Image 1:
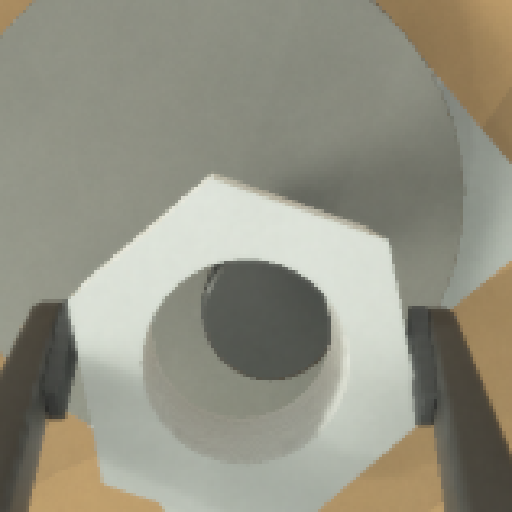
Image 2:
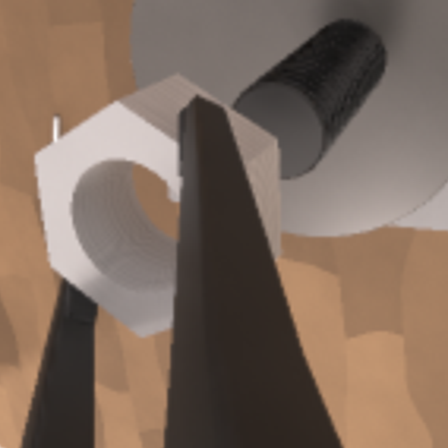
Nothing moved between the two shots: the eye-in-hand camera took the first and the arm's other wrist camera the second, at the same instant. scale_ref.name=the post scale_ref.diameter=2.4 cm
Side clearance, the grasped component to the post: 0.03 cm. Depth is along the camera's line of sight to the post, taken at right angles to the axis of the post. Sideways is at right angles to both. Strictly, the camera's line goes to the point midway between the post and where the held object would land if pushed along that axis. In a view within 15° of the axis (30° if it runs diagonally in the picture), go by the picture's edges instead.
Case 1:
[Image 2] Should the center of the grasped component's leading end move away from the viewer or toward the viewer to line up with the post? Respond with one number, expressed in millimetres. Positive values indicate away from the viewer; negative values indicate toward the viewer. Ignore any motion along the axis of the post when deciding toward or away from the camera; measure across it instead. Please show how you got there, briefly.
Image 2: leading end at (187, 186), post at (275, 133)
Image 1: leading end at (242, 330), post at (270, 315)
Let g be the gap along the axis, d the offset away from image 2's camera, and s the offset downward in image 2
s ≈ -4.7 mm
In image 2 it looks 19.1 mm out along the axis: 0.5 g + 0.87 d + 0.02 s = 19.1
In image 1 it looks -4.0 mm across the axis (right is positive): -0.99 d - 0.15 s = -4.0
Solving: g = 30.1 mm, d = 4.8 mm
Answer: -4.8
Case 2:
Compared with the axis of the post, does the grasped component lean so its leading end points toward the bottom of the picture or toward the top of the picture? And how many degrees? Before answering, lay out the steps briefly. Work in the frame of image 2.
Leading end at (187, 186)
20 mm back along its center line: (130, 226)
If it were straight, that would be at (134, 234)
The difference has a component of 7.9 px toward the top of the picture
At about 5.87 px/mm, that's 7.9 / 5.87 = 1.3 mm
Its rear end leans asin(1.3 / 20) = 4° that way, so its leading end points toward the bottom of the picture
Answer: 4° down
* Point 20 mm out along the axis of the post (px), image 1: (272, 346)
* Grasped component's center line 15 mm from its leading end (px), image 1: (244, 352)
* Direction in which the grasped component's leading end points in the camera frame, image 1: [-0.05, -0.03, 1.00]
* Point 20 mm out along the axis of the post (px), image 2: (240, 168)
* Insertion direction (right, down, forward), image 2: [0.49, -0.31, 0.81]
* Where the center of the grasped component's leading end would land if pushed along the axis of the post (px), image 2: (247, 130)
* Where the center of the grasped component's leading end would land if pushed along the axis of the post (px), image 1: (245, 284)
